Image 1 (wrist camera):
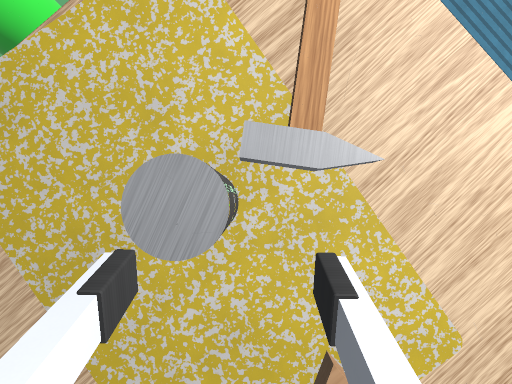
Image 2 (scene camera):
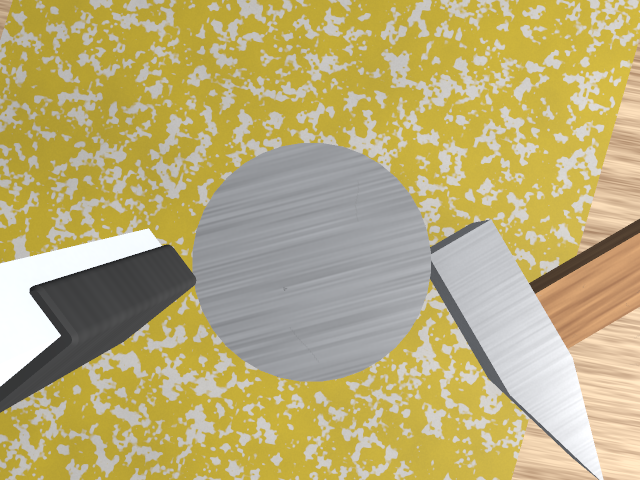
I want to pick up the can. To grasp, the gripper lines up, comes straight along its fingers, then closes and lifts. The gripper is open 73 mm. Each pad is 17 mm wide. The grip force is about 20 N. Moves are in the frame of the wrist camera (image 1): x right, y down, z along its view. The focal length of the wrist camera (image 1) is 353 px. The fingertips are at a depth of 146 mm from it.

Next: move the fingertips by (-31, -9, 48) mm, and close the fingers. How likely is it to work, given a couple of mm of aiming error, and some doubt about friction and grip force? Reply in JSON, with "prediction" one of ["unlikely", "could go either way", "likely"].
{"prediction": "could go either way"}

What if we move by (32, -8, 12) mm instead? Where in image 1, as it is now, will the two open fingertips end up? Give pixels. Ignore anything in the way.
(218, 247) and (382, 250)

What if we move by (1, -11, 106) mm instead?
(188, 222) and (290, 224)

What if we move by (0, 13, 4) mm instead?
(140, 298) and (312, 301)

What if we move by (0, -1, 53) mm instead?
(168, 248) and (298, 250)

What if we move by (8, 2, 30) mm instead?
(173, 260) and (319, 263)

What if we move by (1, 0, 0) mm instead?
(138, 271) and (315, 273)

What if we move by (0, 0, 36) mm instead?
(160, 255) and (302, 257)
